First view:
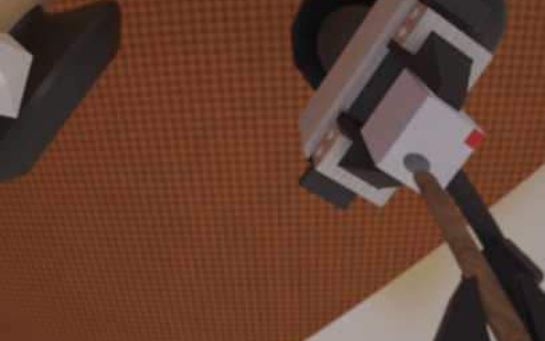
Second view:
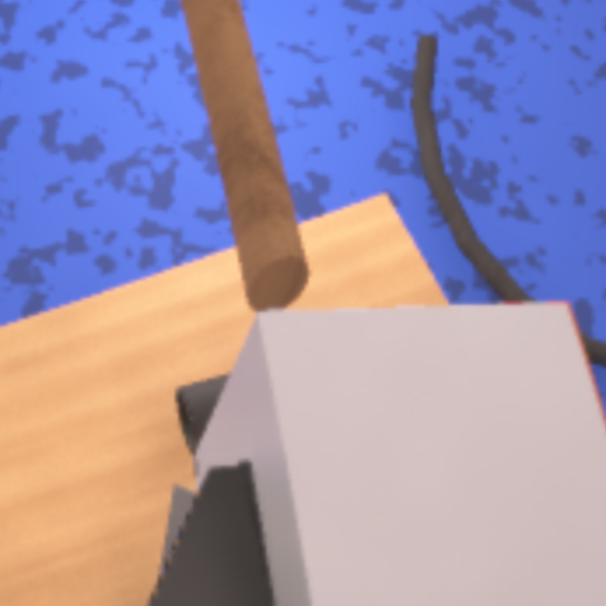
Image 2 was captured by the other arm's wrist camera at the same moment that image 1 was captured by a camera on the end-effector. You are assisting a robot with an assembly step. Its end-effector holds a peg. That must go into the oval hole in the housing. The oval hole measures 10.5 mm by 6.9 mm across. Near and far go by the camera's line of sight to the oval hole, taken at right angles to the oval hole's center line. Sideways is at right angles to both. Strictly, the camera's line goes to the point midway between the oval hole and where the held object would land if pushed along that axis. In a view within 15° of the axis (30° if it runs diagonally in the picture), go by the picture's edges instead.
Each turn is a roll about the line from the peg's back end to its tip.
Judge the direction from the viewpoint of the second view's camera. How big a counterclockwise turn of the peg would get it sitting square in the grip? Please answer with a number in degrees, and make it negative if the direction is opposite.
-32

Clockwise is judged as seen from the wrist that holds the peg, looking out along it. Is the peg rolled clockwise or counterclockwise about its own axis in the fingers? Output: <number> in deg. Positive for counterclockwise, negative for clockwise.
-32
